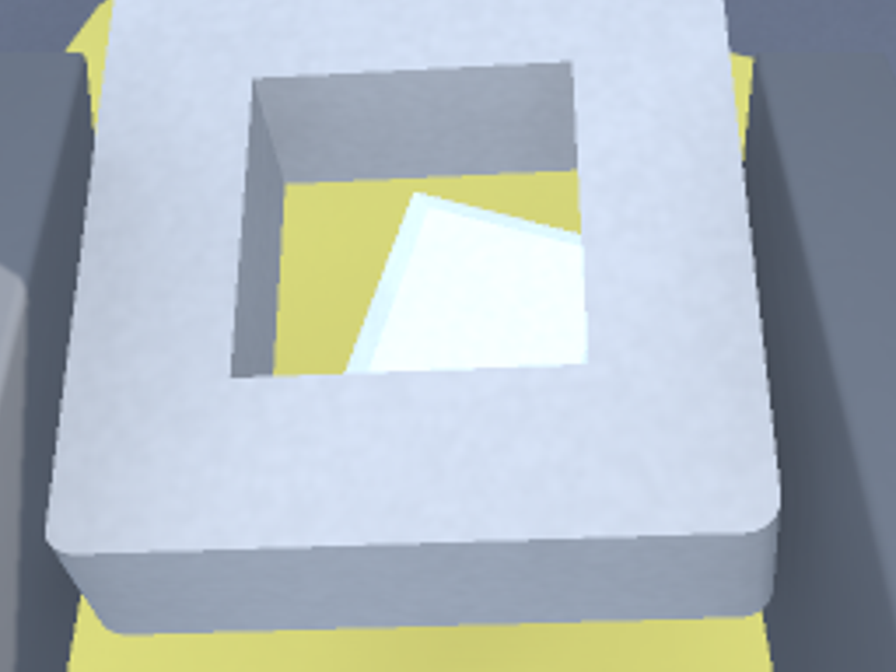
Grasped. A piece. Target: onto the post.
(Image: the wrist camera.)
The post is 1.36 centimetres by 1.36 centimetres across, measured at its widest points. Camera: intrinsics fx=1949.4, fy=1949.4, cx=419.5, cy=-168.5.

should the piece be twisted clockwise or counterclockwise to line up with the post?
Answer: clockwise
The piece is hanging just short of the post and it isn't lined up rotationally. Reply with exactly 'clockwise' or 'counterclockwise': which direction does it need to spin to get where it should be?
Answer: clockwise
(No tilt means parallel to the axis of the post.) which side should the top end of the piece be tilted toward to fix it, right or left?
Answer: right
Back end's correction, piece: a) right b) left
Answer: a
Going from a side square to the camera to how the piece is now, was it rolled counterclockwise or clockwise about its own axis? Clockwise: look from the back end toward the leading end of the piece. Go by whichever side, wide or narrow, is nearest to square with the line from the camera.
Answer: clockwise
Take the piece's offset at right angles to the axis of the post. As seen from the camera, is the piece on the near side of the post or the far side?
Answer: near
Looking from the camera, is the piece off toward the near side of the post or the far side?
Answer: Near side
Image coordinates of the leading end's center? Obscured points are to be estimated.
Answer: (431, 313)
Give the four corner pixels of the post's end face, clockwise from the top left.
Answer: (429, 207), (613, 254), (559, 432), (365, 377)
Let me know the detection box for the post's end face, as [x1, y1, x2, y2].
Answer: [365, 207, 613, 432]
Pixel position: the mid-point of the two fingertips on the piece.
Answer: (420, 228)
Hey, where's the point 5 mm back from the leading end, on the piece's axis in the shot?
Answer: (420, 264)
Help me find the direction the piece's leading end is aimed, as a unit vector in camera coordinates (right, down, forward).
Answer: [0.11, 0.65, 0.75]
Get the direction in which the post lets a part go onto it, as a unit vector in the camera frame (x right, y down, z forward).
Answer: [0.08, 0.66, 0.75]
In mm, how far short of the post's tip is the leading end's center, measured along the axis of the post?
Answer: 8.0 mm
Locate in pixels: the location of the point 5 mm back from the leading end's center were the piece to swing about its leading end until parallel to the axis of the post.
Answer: (424, 263)
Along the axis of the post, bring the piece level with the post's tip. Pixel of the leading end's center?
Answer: (442, 387)
